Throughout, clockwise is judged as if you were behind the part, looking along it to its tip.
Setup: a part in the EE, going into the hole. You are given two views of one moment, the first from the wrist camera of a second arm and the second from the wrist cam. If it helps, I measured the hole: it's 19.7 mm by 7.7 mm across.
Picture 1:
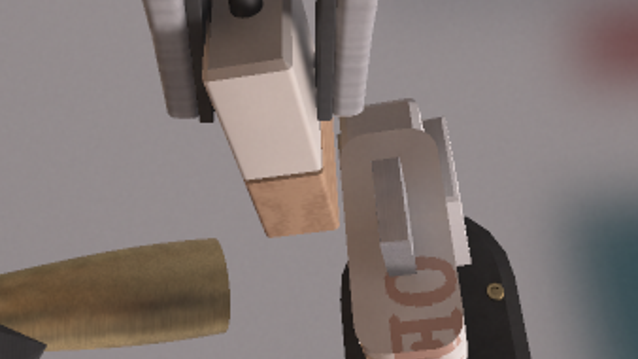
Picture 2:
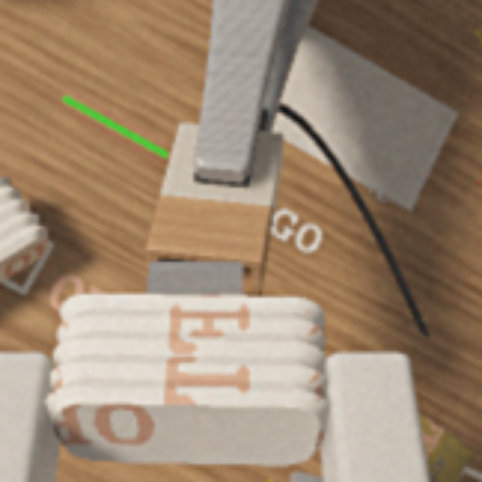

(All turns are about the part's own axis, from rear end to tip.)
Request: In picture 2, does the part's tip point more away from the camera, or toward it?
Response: away
